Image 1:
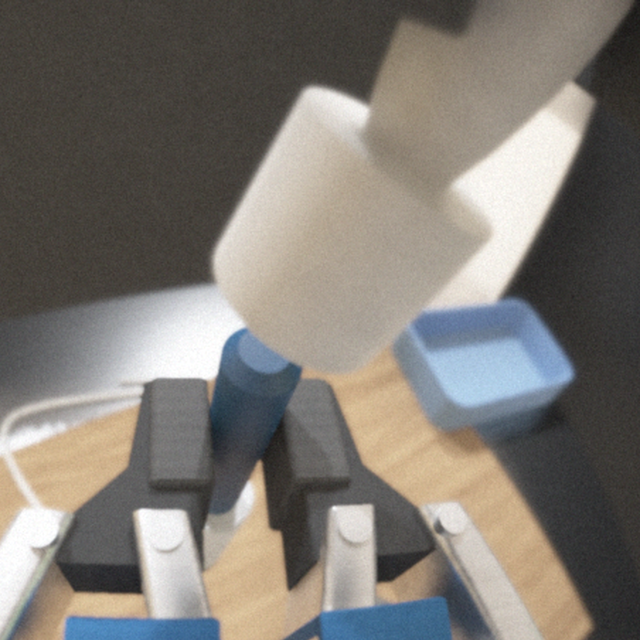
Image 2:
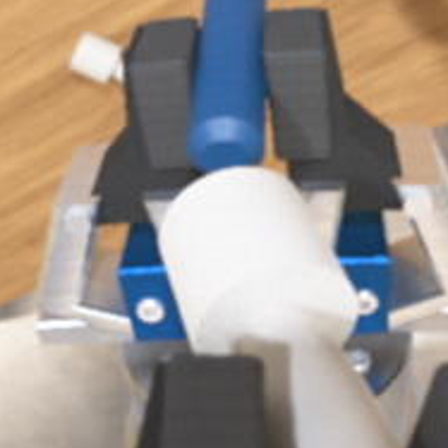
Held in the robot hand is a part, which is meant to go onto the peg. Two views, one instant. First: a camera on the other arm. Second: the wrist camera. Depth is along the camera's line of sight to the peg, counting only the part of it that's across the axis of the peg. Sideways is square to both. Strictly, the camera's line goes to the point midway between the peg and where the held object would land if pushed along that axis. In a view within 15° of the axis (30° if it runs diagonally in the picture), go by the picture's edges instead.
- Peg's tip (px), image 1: [265, 349]
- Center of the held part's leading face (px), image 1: [299, 297]
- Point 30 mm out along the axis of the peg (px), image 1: [330, 119]
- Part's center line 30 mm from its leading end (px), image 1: [490, 36]
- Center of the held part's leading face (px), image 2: [232, 228]
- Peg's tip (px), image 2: [225, 158]
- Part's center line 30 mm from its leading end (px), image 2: [314, 418]
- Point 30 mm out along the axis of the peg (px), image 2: [213, 344]
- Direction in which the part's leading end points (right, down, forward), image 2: [-0.23, -0.78, 0.59]
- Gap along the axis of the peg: 11.4 mm
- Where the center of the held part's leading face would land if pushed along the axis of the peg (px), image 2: [236, 167]
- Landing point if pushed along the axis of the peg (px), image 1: [276, 361]
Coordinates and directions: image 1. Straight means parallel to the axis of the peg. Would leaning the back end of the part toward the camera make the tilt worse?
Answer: No
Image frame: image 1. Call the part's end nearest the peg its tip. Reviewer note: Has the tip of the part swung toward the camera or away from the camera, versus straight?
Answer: The tip has swung 11° toward the camera.
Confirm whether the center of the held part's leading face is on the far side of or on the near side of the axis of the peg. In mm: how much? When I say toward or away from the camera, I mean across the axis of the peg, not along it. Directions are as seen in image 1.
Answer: Near side, 1.0 mm
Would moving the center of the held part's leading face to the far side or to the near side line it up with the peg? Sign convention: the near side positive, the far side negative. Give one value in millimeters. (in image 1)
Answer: -1.0
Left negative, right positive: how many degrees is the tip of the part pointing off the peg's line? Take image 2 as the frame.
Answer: -18°
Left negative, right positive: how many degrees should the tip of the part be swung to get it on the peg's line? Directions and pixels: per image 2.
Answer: 18°
